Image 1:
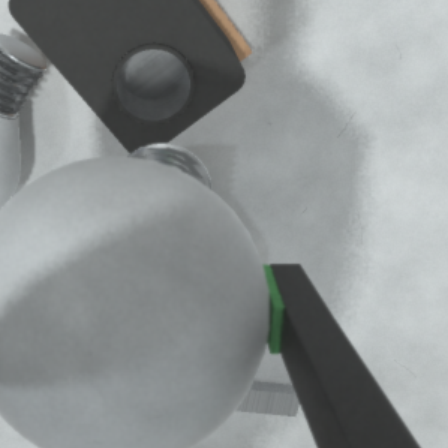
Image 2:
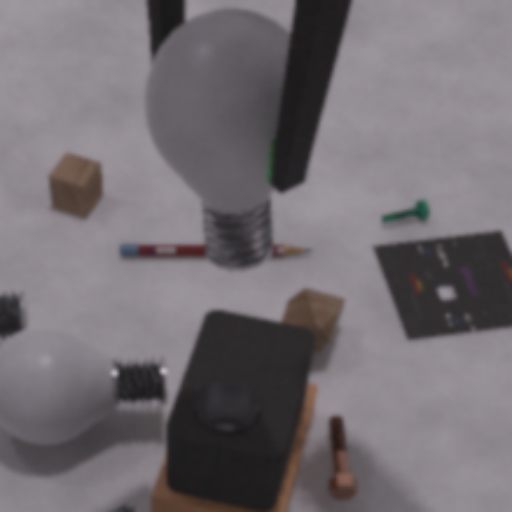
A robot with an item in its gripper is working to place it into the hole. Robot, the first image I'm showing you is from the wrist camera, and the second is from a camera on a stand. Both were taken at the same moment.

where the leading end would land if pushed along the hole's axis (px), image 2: x=227, y=406
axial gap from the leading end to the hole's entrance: 92.2 mm
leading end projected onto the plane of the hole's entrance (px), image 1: x=154, y=86
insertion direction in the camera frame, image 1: [0.00, -0.39, 0.92]
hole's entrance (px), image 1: x=153, y=85
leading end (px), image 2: x=239, y=252
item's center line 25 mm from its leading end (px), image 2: x=235, y=194
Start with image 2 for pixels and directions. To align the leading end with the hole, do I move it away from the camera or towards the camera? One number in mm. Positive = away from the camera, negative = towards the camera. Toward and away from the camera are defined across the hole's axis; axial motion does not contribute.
0.5
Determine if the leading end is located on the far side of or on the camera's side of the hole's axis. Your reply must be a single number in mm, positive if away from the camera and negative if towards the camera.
-0.5
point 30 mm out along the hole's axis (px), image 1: x=155, y=111
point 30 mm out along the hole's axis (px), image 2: x=231, y=360
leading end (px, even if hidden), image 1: x=164, y=187
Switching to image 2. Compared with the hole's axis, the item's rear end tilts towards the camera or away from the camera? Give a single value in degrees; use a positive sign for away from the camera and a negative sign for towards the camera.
9
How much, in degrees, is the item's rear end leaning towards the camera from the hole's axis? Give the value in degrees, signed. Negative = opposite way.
-9
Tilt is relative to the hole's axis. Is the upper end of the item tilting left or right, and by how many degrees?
Left, 7 degrees
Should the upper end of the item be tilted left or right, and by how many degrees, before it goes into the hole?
Right, 7 degrees
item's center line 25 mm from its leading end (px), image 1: x=147, y=228
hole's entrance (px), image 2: x=227, y=405
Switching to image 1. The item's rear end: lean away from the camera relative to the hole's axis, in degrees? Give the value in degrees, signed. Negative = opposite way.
-2
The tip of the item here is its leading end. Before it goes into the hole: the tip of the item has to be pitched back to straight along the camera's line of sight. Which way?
Toward the lens
